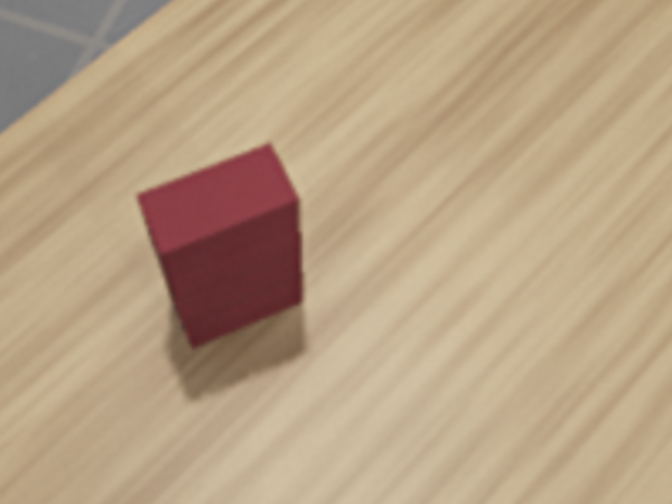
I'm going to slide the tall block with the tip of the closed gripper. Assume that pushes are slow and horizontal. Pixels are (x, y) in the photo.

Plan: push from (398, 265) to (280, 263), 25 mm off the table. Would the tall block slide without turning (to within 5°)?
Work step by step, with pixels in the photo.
In the photo, it goes mostly left.
The center of mass is at (228, 253). Projected to the push's height, it's at (229, 262).
The push's line passes through the center of mass.
Pushing left, through the center of mass, slides it with almost no turn.
Answer: Yes.
